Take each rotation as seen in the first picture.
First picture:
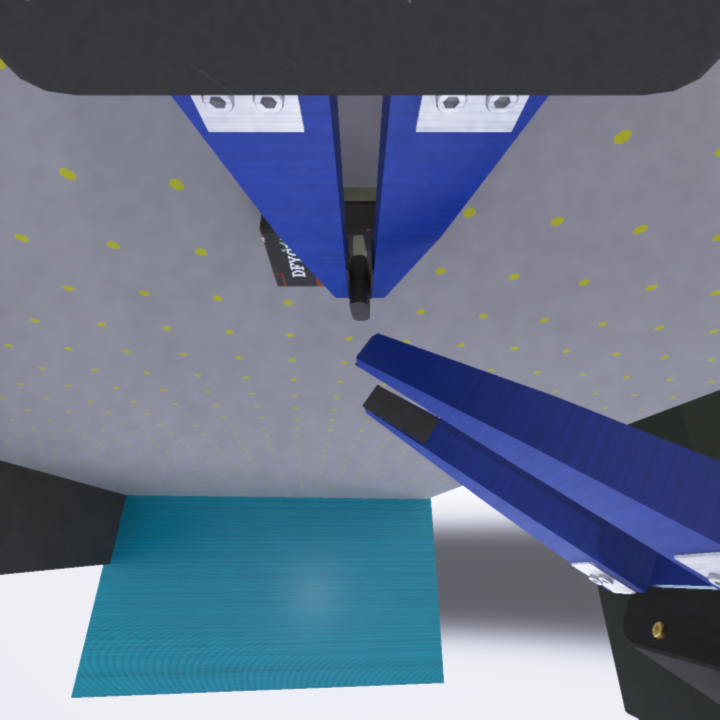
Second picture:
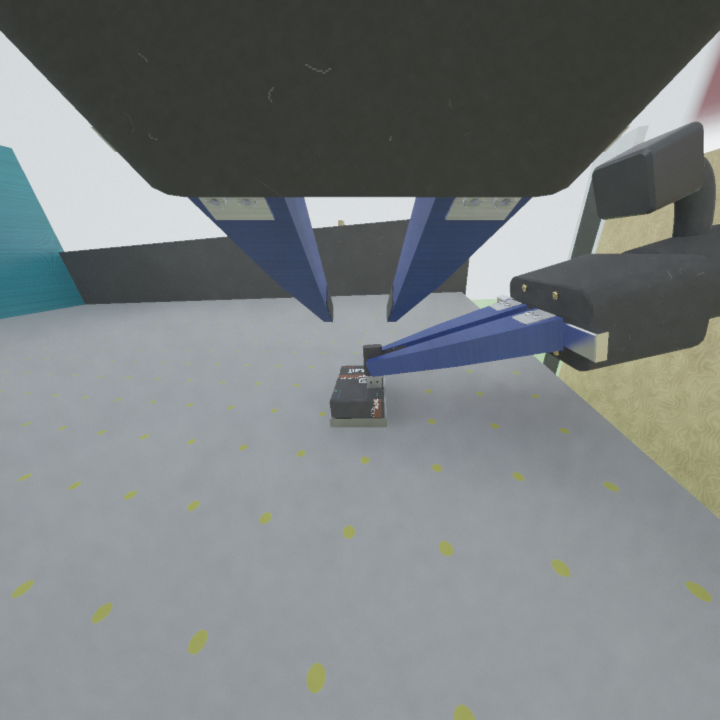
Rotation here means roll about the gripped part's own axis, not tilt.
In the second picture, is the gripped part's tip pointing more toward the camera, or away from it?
away

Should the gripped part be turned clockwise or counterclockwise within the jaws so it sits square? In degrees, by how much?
8 degrees clockwise
